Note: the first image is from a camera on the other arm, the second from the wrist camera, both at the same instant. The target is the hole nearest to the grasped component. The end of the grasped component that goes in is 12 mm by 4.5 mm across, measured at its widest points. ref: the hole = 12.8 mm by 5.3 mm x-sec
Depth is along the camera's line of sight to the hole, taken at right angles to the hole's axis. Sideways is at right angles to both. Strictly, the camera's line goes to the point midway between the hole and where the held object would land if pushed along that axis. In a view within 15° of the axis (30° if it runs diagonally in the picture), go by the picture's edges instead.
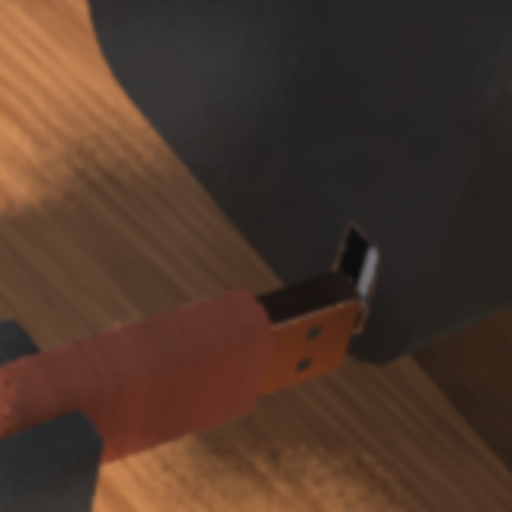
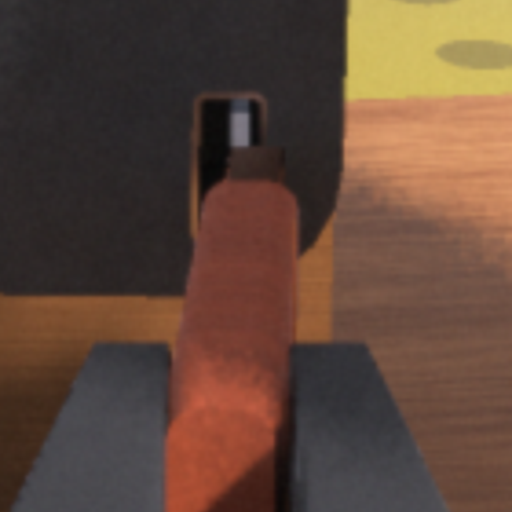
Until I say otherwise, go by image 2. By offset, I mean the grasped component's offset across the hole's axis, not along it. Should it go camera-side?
Yes.

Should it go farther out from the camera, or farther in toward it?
Farther in toward the camera, 3 mm.

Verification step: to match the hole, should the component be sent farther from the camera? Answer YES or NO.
NO

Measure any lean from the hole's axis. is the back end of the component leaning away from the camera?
no

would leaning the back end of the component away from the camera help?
yes

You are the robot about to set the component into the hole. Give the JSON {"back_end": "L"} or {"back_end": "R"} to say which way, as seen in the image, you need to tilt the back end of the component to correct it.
{"back_end": "R"}

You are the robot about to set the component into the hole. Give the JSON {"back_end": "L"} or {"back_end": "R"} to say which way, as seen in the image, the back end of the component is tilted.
{"back_end": "L"}

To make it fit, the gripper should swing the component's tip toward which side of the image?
Left

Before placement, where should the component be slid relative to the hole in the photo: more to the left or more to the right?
It should be slid more to the left.

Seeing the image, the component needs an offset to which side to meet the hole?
The left

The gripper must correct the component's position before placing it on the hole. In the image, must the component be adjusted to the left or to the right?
To the left
